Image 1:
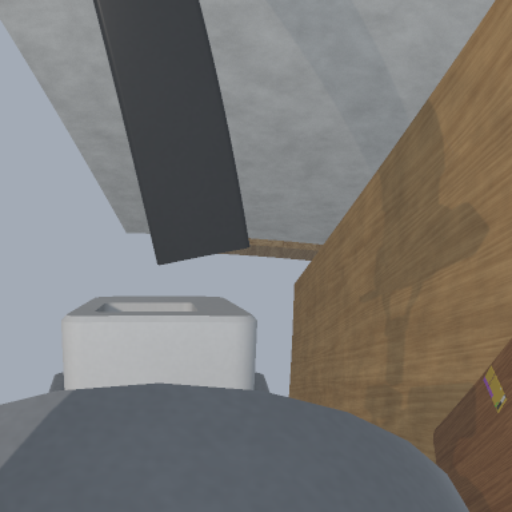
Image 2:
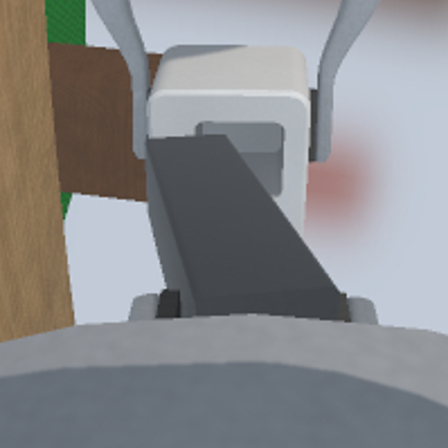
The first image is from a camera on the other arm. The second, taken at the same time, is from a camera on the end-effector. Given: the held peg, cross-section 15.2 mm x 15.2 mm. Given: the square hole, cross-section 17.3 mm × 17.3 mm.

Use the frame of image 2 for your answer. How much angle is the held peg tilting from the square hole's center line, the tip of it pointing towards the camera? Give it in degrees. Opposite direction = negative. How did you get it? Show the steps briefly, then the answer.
Tip at (187, 175)
50 mm back along its center line: (236, 285)
If it were straight, that would be at (156, 365)
The difference has a component of 74.4 px towards the camera
At about 5.71 px/mm, that's 74.4 / 5.71 = 13.0 mm
Its tail end leans asin(13.0 / 50) = 15° that way, so its tip points away from the camera
Answer: -15
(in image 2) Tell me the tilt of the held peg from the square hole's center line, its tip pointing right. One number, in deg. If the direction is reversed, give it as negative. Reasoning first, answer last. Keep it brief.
Tip at (187, 175)
50 mm back along its center line: (236, 285)
If it were straight, that would be at (156, 365)
The difference has a component of 71.0 px right
At about 7.68 px/mm, that's 71.0 / 7.68 = 9.2 mm
Its tail end leans asin(9.2 / 50) = 11° that way, so its tip points left
Answer: -11
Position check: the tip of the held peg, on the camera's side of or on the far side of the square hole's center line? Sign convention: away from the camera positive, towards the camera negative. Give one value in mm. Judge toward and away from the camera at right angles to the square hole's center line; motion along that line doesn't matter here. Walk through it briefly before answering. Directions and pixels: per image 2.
Image 2: tip at (187, 175), square hole at (239, 160)
Image 1: tip at (199, 246), square hole at (147, 306)
Let g be the gap along the axis, d the offset away from image 2's camera, and s the offset to the right in image 2
s ≈ -9.4 mm
In image 2 it looks 3.3 mm out along the axis: 0.49 g + 0.87 d + 0.05 s = 3.3
In image 1 it looks 10.6 mm out along the axis: 1.0 g + 0.09 d + 0.01 s = 10.6
Solving: g = 10.9 mm, d = -1.8 mm
Answer: -1.8
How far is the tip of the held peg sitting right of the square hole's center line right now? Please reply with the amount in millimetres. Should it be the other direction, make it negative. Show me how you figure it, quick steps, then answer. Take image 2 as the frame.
Tip at (187, 175), square hole at (239, 160)
Gap along the axis ≈ 10.9 mm
Pushed straight in, it lands at (192, 147)
Its miss has a component of 48.2 px left
Scale that way ≈ 5.12 px/mm
Offset = 48.2 / 5.12 = 9.4 mm
Answer: -9.4
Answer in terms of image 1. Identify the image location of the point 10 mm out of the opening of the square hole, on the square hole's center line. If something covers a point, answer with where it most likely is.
(147, 251)
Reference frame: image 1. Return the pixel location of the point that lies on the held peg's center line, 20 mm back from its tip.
(176, 133)
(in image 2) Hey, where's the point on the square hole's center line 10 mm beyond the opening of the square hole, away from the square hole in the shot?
(237, 186)
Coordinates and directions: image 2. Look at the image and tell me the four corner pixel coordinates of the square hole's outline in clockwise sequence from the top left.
(194, 121), (284, 122), (281, 198), (196, 197)
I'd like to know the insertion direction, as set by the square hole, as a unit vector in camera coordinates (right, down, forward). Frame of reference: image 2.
[0.00, -0.68, 0.73]
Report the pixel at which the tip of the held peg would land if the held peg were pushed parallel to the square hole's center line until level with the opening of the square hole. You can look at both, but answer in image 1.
(199, 308)
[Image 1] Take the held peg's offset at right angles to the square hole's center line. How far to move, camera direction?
2.6 mm away from the camera.
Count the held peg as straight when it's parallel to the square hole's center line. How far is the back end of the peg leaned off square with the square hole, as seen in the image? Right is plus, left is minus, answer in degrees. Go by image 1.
-12°
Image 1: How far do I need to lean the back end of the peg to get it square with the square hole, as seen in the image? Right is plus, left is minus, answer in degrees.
12°
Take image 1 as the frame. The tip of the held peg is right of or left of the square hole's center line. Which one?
right
